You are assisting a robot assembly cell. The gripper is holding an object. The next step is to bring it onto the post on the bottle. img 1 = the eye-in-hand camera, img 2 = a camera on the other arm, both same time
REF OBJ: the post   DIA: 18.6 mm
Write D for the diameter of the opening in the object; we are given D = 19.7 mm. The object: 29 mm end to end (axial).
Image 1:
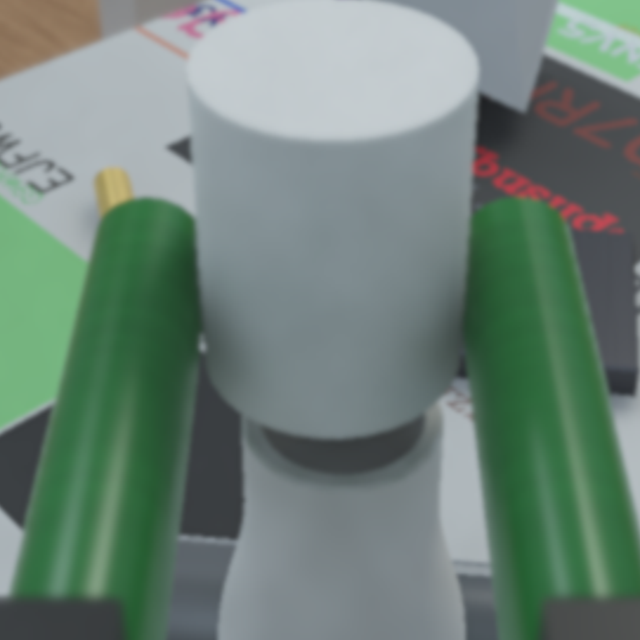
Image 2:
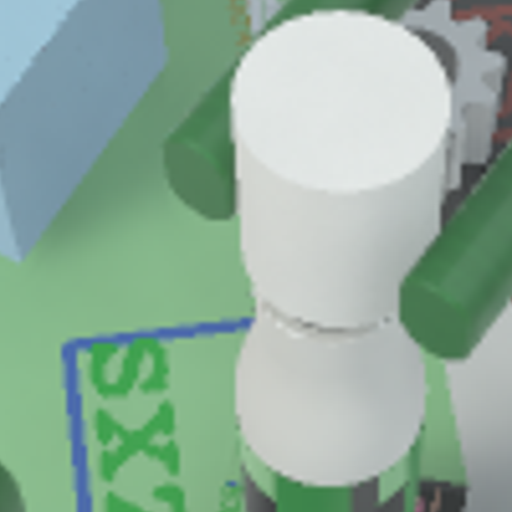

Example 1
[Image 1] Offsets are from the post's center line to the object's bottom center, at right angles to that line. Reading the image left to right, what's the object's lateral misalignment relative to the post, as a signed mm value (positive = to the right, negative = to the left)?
-1.0 mm
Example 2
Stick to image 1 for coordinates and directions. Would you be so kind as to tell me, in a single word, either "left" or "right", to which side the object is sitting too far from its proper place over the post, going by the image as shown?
left
